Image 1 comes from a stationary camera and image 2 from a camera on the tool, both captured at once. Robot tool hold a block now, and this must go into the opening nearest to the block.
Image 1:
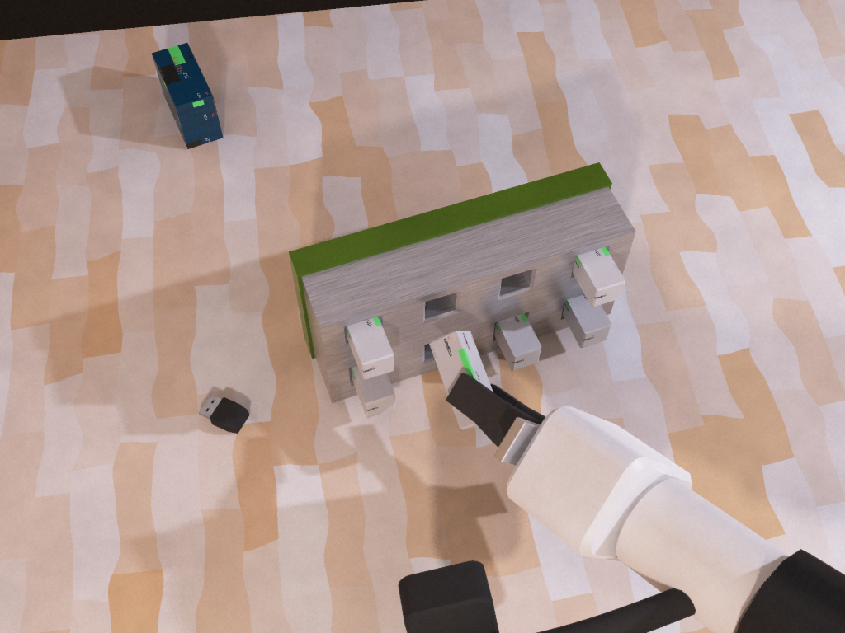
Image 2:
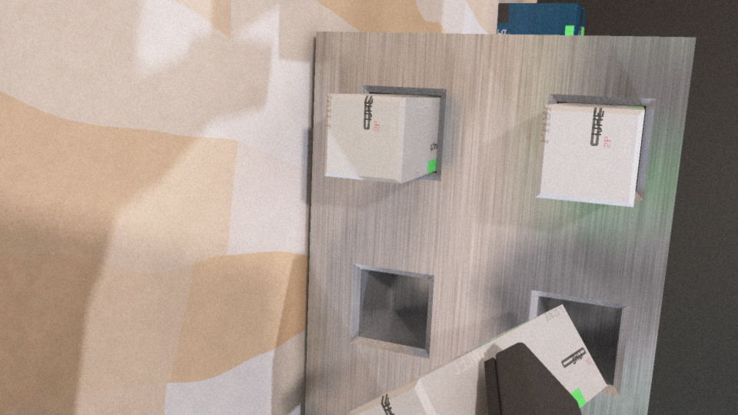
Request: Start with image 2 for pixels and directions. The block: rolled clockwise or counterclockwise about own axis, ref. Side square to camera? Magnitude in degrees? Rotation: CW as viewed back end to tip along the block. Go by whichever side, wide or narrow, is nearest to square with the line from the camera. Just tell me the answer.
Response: Clockwise, 8 deg

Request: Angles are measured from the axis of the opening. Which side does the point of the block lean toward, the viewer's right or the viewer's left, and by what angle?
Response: The viewer's right, 18°

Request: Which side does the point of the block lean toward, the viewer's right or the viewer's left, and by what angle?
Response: The viewer's right, 18°

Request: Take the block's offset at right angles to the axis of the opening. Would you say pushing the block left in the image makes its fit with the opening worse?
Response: Yes

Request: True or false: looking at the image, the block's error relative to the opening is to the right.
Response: False

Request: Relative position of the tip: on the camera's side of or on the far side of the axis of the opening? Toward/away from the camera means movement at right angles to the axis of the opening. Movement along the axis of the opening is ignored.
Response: Camera's side

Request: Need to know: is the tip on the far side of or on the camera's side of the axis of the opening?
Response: Camera's side
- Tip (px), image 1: [449, 336]
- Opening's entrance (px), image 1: [441, 307]
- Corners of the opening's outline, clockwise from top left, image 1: [426, 303], [458, 293], [456, 311], [426, 321]
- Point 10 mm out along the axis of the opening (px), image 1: [448, 321]
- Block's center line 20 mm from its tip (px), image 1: [461, 368]
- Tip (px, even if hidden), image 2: [551, 357]
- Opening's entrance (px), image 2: [574, 342]
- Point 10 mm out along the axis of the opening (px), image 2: [570, 357]
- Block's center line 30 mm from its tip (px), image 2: [478, 404]
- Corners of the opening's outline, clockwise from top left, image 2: [537, 297], [622, 310], [613, 388], [530, 372]
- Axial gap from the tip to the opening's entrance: 17 mm
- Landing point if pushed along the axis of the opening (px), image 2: [560, 332]
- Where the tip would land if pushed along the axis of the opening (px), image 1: [438, 312]
